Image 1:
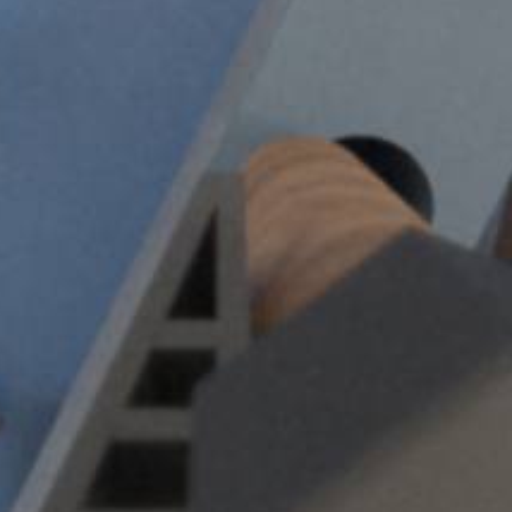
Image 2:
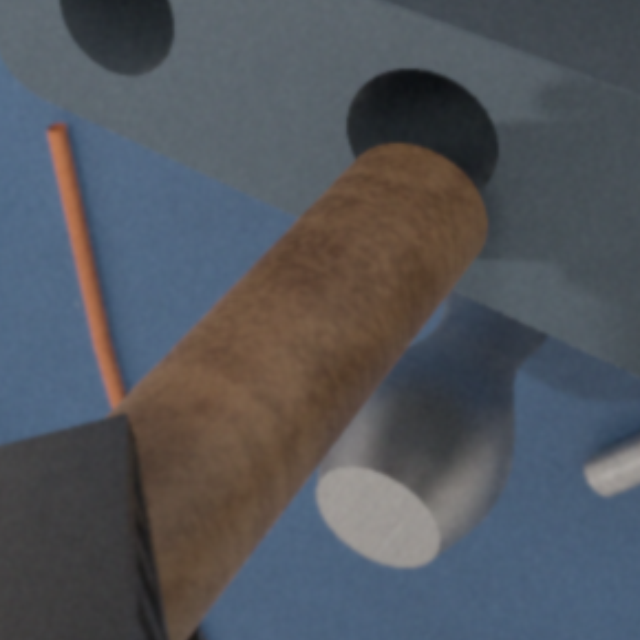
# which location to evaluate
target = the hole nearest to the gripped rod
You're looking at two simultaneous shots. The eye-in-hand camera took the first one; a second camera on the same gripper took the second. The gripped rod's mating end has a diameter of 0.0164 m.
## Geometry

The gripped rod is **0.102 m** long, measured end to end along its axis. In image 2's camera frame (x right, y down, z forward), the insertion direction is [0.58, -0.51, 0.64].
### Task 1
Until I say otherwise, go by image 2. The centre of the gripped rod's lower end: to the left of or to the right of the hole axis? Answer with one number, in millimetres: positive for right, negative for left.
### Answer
4.1

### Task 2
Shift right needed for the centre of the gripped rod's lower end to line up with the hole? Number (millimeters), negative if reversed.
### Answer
-4.1

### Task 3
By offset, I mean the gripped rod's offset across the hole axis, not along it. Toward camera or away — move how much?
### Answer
5.5 mm toward the camera.

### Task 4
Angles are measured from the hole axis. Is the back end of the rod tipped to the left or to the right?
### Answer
left

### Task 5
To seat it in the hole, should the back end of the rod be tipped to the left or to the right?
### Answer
right
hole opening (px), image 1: x=359, y=208
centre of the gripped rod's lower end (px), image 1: x=302, y=209
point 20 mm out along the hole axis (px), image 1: x=384, y=249
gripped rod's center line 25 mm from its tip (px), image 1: x=323, y=251
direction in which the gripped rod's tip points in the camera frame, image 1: [0.00, -0.03, 1.00]
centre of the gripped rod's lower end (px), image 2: x=412, y=210
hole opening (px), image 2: x=419, y=139
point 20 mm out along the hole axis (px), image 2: x=341, y=235
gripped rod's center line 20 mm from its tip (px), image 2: x=325, y=312
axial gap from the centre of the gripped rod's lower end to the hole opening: 3.6 mm
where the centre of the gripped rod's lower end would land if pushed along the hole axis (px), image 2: x=425, y=193
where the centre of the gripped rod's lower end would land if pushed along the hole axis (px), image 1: x=299, y=203

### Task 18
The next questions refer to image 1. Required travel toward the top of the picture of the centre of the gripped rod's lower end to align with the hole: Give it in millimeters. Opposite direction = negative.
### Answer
-0.6

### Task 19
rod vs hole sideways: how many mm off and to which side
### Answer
6.8 mm, left
